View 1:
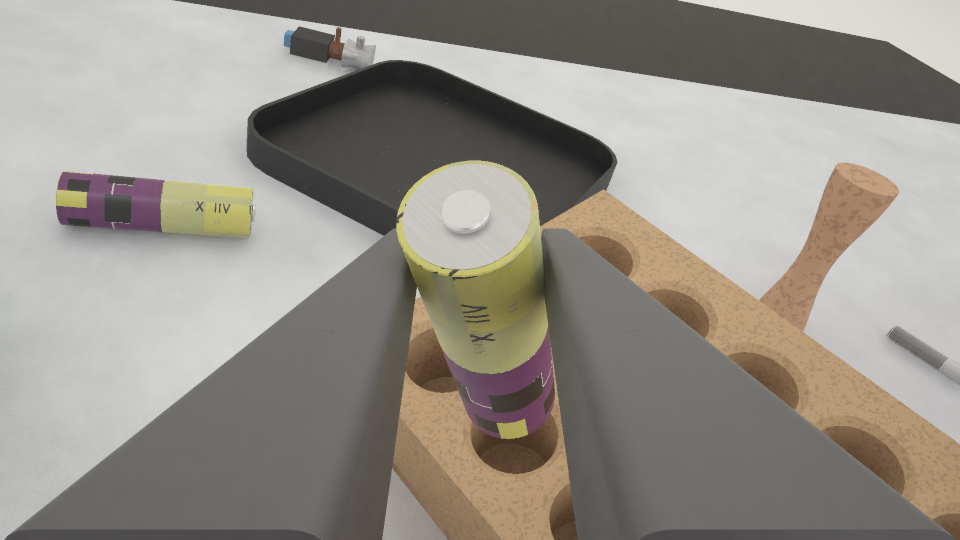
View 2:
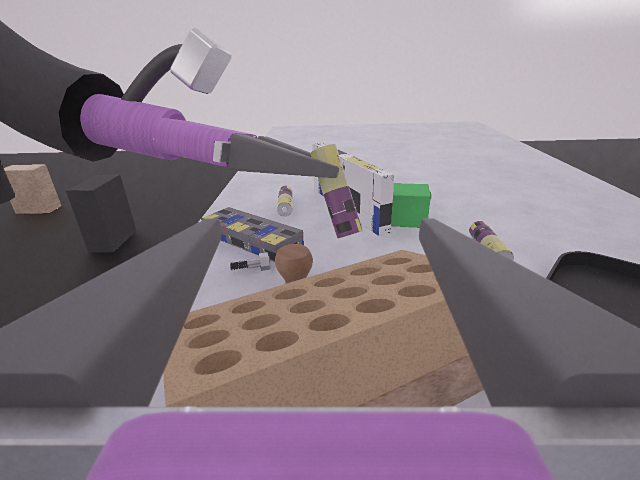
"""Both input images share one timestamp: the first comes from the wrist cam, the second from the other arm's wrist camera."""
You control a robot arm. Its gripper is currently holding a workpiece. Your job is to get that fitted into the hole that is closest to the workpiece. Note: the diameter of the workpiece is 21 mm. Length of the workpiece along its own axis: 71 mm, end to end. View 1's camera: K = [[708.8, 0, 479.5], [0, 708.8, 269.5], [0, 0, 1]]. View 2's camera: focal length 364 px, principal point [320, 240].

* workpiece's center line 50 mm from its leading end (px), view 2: [330, 173]
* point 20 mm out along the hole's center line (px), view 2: [360, 245]

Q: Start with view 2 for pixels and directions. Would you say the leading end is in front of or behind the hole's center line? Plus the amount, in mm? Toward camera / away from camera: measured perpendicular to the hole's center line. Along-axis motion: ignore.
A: behind, 3.8 mm

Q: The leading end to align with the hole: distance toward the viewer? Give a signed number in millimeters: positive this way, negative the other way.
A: 3.8

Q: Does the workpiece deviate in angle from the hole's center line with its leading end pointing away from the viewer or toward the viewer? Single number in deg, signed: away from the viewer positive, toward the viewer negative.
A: -9

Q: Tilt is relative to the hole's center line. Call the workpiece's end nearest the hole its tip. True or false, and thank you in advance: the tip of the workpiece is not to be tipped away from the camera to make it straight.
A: False
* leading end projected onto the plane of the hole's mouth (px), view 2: [355, 269]

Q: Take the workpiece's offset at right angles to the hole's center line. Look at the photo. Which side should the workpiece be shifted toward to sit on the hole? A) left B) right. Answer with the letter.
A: B

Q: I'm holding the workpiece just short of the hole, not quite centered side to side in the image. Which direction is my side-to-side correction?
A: Rightward.
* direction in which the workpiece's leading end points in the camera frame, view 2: [0.30, 0.95, 0.03]
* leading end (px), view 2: [350, 234]
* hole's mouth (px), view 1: [514, 429]
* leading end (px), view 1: [509, 394]
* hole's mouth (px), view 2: [364, 269]
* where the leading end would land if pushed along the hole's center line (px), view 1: [505, 455]
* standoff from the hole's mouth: 28.7 mm

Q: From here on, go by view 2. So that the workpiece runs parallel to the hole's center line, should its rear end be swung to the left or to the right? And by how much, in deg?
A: right, 9°

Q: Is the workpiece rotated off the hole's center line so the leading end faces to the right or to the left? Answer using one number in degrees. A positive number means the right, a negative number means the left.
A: 9
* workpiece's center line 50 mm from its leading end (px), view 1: [482, 283]
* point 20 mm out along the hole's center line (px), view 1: [517, 387]
